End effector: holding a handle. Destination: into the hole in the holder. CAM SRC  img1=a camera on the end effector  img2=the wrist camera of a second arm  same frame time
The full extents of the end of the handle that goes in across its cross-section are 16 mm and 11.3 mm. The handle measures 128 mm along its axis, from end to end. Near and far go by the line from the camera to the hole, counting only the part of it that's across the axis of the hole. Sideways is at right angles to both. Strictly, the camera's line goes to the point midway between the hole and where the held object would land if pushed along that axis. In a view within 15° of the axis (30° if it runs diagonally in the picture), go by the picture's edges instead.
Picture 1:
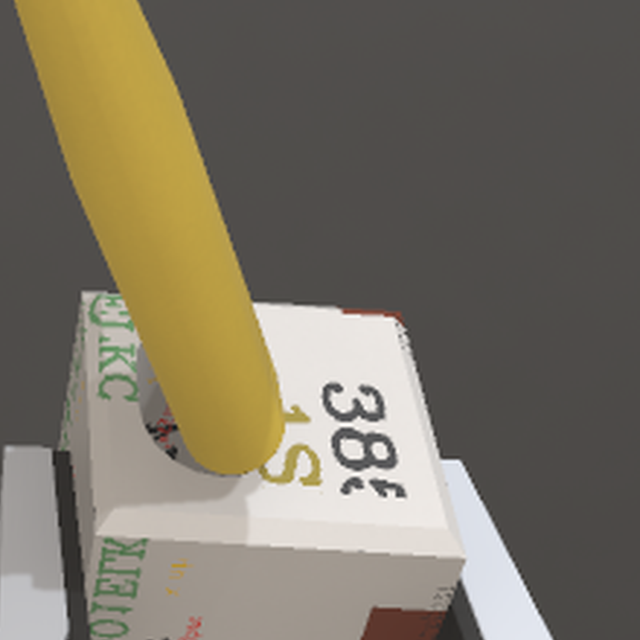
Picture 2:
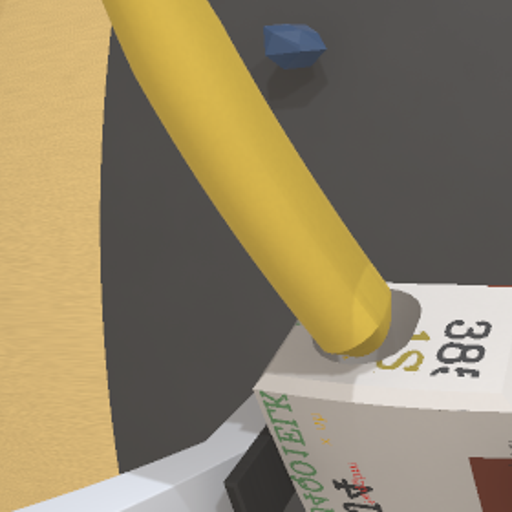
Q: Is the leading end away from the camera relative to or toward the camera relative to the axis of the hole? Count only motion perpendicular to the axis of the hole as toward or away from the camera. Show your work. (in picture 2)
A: Picture 2: leading end at (370, 335), hole at (367, 323)
Picture 1: leading end at (237, 422), hole at (209, 390)
Let g be the gap along the axis, d the offset away from picture 2's camera, and s the offset to the right in picture 2
s ≈ 0.0 mm
In picture 2 it looks -1.9 mm out along the axis: 0.82 g + 0.57 d = -1.9
In picture 1 it looks 3.7 mm across the axis (right is positive): -0.68 d + 0.73 s = 3.7
Solving: g = 1.5 mm, d = -5.4 mm
Answer: toward
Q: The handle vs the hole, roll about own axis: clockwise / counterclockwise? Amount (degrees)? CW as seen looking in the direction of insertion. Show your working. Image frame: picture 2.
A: Across its leading end, its midline runs from (352, 340) to (388, 330)
Matched to the hole, that would run from (353, 340) to (388, 331)
So it's rolled about 1° counterclockwise
Answer: counterclockwise, 1°
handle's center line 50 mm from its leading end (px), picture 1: (126, 137)
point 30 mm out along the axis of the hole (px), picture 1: (250, 206)
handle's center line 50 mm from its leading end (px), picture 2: (181, 54)
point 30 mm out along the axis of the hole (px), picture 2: (329, 155)
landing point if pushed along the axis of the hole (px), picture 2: (372, 343)
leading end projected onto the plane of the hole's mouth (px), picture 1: (235, 431)
